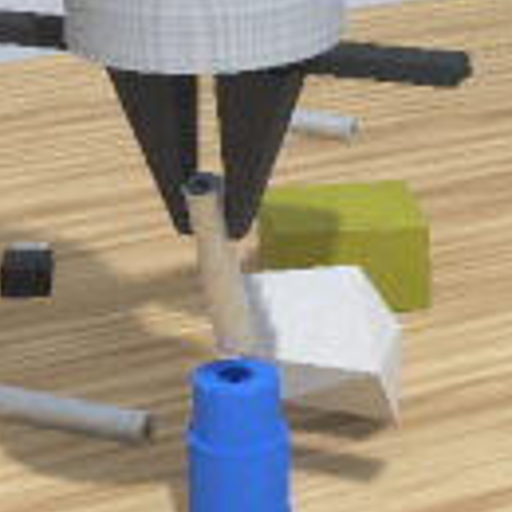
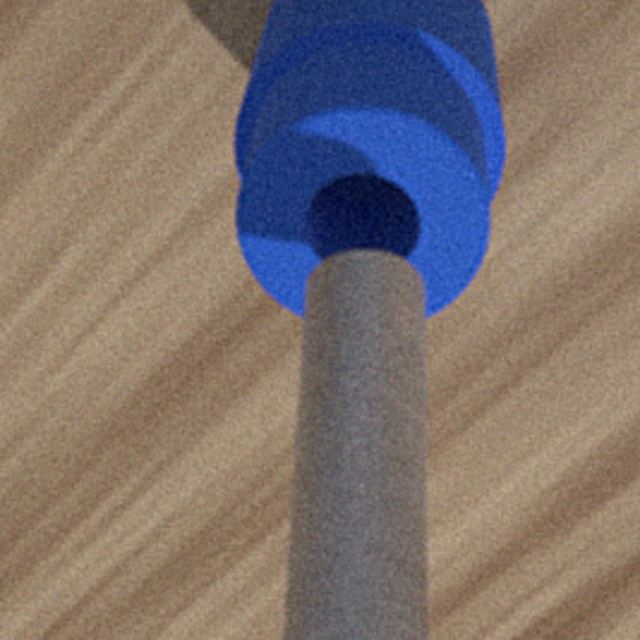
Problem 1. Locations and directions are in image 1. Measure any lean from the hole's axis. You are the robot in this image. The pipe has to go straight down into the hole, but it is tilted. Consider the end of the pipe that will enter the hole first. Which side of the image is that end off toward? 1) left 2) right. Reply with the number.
2
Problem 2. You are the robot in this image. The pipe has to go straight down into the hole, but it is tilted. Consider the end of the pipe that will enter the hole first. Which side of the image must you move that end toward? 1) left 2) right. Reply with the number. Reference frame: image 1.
1
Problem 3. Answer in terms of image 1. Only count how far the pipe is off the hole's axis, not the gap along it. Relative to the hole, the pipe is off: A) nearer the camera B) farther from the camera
A
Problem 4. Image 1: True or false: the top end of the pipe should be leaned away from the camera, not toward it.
True
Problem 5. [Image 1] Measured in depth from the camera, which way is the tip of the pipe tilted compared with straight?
Away from the camera
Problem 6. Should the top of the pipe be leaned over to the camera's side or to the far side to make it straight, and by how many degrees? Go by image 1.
To the far side, 19.5 degrees.
